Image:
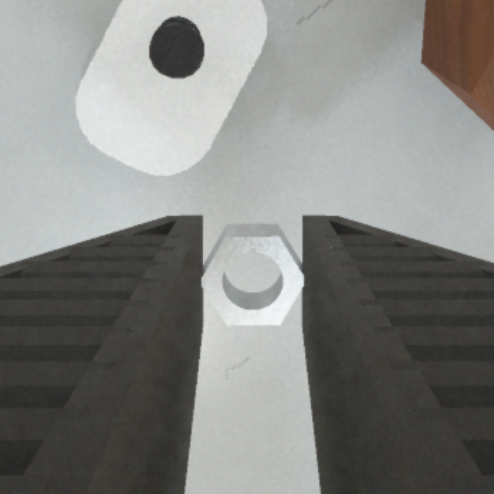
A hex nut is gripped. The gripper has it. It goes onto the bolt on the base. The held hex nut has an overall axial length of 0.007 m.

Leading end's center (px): (252, 265)
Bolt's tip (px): (176, 51)
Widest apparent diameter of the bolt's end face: 56 px
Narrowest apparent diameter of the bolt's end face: 55 px
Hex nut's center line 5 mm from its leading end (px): (252, 277)
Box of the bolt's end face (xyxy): [149, 23, 204, 78]
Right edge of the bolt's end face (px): (204, 51)
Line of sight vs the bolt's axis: 4 degrees
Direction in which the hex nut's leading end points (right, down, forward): [0.00, -0.20, 0.98]
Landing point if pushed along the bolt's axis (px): (252, 263)

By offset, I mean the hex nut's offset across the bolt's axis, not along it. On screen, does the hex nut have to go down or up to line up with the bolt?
Up

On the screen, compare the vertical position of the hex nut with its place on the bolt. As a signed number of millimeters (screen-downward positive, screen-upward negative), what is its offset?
+31.2 mm

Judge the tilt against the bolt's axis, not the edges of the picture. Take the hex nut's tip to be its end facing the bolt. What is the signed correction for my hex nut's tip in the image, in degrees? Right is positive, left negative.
-5°

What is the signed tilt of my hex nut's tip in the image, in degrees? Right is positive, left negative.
5°
